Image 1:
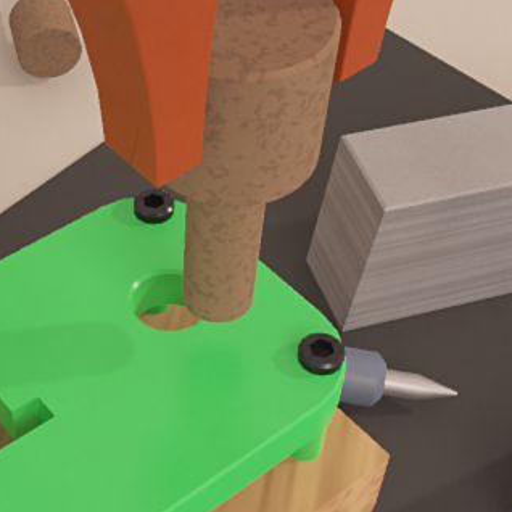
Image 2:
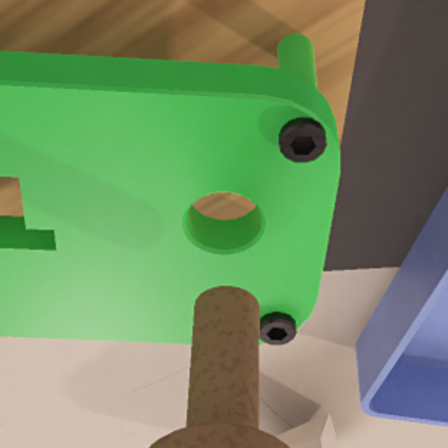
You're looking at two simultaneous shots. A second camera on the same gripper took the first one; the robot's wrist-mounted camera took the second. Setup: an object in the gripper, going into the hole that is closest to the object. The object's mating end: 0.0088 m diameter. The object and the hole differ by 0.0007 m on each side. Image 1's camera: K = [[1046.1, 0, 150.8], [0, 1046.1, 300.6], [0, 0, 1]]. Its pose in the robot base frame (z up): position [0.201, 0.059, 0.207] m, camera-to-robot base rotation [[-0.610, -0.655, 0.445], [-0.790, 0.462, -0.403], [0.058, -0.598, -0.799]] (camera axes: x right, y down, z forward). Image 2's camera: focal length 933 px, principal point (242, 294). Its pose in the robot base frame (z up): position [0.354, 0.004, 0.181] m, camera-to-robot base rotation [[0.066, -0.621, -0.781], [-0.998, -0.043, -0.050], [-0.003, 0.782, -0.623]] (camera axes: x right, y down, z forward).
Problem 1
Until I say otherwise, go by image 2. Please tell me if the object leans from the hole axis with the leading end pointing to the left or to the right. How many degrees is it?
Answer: 1° right

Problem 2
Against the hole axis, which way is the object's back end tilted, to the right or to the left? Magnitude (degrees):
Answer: 1° left

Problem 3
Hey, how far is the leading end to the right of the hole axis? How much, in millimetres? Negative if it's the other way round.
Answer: 1

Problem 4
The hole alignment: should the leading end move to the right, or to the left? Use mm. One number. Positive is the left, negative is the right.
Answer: 1

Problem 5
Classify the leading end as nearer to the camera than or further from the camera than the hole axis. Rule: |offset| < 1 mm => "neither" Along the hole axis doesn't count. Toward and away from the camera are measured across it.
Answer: further

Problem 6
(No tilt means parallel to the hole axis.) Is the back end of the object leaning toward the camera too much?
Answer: No

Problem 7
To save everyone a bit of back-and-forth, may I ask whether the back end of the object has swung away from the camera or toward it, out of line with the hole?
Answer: Away
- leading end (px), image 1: (217, 295)
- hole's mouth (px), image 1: (169, 299)
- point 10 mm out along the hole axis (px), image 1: (170, 246)
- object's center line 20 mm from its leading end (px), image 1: (227, 178)
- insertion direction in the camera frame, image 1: [0.01, 0.66, 0.75]
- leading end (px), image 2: (226, 307)
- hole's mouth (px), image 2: (223, 224)
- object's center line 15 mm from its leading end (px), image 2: (223, 398)
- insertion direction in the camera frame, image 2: [0.00, -0.71, 0.70]
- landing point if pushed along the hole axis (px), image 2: (227, 269)
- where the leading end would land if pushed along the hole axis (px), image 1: (215, 333)

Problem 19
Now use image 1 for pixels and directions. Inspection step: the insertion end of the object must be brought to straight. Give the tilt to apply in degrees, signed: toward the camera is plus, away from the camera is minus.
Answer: 2°

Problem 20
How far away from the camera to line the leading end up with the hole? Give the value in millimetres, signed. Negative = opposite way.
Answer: 6

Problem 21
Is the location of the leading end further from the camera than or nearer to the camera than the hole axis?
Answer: nearer
